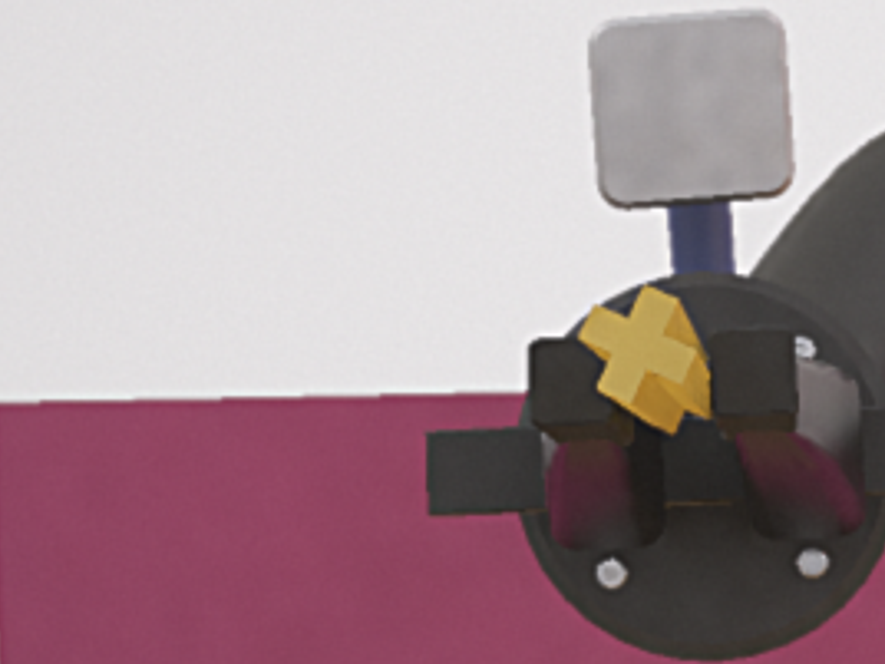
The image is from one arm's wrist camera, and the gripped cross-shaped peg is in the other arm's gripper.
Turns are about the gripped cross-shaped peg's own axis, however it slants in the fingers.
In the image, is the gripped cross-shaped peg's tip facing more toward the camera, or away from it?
toward
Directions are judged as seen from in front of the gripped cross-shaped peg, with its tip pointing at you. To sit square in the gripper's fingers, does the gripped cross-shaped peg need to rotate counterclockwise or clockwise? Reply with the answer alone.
counterclockwise
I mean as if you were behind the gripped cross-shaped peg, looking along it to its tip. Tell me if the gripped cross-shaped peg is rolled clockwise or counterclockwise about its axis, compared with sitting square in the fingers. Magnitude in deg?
27° counterclockwise
